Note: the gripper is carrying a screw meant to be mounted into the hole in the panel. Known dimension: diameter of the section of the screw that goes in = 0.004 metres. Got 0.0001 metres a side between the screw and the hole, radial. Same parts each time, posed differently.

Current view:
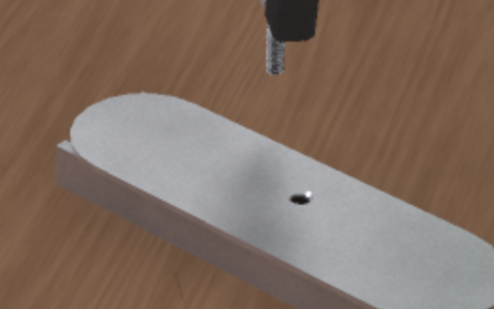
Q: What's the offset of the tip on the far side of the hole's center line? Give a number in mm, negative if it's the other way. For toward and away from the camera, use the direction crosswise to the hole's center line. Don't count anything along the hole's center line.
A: 30.7
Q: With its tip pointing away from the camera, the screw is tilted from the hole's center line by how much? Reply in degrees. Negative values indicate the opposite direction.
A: 1.5
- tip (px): (275, 70)
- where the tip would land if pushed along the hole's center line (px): (270, 115)

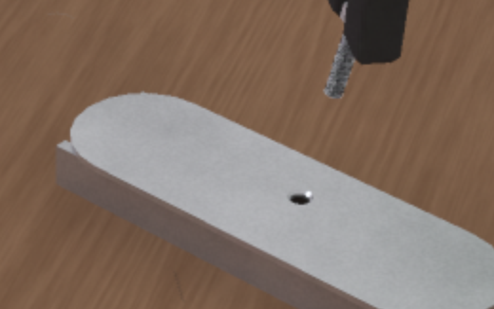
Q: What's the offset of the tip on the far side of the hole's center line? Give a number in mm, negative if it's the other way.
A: -2.3
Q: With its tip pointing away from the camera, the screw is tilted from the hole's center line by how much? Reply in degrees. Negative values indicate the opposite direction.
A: -2.3
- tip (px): (333, 93)
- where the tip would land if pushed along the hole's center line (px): (319, 205)

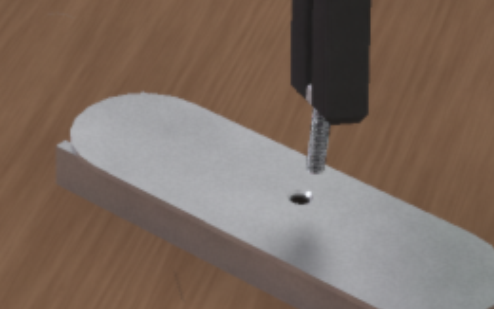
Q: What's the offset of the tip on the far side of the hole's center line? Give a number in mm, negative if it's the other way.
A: -1.8
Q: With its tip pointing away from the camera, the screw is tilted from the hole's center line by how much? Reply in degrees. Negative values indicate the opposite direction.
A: 0.0
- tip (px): (315, 169)
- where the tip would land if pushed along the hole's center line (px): (311, 202)

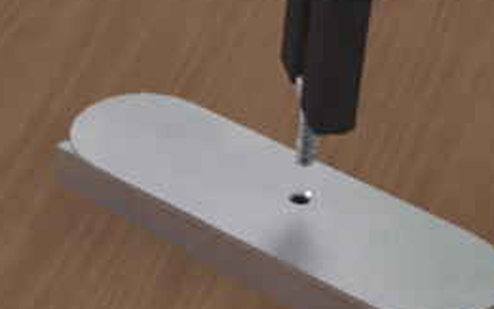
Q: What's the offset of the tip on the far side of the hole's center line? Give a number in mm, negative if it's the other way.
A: 0.0
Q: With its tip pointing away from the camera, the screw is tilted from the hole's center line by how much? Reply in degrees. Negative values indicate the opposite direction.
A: 0.0
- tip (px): (304, 161)
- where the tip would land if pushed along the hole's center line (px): (300, 196)

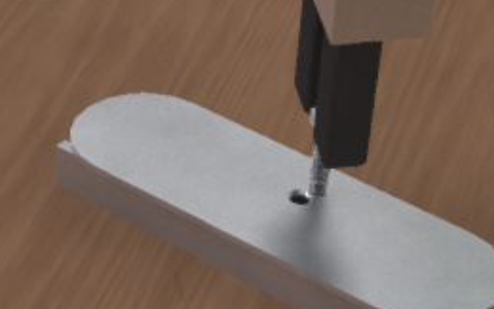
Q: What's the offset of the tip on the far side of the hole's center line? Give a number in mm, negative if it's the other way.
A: 0.9
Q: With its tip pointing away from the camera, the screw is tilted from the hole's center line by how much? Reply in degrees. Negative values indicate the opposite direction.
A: -5.8
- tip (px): (316, 194)
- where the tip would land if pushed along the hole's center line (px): (316, 196)

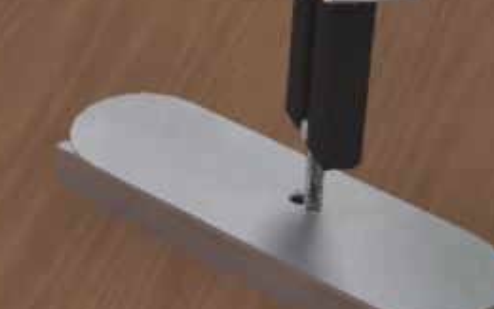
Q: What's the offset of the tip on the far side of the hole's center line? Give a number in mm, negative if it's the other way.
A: -5.2
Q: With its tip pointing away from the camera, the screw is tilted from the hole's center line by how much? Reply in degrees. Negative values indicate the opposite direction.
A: -9.6
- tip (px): (312, 210)
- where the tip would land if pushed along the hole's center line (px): (311, 212)

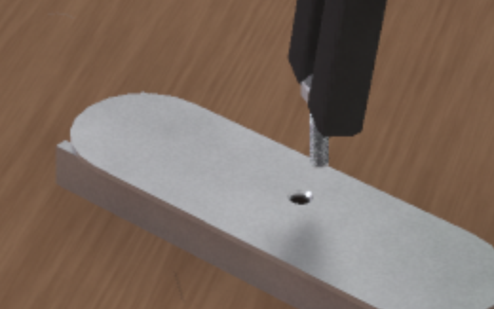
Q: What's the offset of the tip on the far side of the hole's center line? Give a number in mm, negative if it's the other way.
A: 1.0
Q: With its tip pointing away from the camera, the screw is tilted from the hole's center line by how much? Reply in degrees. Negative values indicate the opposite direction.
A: 1.8
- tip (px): (319, 163)
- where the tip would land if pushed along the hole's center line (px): (315, 195)

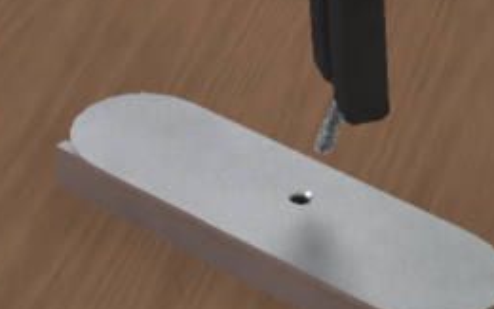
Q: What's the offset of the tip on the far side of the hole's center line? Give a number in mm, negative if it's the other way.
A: 4.2
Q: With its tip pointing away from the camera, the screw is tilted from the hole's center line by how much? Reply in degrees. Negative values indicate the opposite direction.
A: 3.4
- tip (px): (322, 147)
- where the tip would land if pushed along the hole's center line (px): (317, 187)
